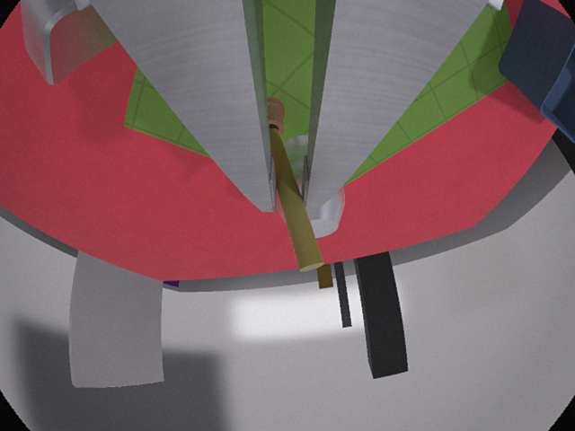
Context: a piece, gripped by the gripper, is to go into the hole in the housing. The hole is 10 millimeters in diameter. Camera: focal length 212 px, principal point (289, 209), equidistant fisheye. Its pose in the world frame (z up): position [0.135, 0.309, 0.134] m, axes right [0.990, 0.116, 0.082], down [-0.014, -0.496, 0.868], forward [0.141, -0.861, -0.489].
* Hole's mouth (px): (271, 129)
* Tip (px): (270, 134)
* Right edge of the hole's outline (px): (279, 129)
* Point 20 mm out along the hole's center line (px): (272, 151)
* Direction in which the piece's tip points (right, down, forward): [-0.25, -0.85, 0.47]
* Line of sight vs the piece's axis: 41°
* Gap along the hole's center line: 15.5 mm
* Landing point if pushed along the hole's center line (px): (270, 119)
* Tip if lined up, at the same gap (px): (271, 145)

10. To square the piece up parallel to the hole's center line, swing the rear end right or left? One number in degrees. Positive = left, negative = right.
10

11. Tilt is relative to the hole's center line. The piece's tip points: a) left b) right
a

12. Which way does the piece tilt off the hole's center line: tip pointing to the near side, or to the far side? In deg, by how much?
0°

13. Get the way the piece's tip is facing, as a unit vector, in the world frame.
[-0.17, -0.01, -0.99]

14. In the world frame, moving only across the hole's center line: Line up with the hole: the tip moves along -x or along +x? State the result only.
+x

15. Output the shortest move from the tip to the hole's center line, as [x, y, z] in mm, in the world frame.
[1.1, -8.7, 0.0]

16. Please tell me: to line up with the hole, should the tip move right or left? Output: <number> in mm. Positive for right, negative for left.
0.3

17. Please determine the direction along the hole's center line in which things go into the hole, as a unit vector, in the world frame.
[0.00, 0.00, -1.00]

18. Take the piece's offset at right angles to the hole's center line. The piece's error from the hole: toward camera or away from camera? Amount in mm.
Toward camera, 8.8 mm.

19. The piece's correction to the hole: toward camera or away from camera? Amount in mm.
Away from camera, 8.8 mm.
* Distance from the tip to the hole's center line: 8.8 mm
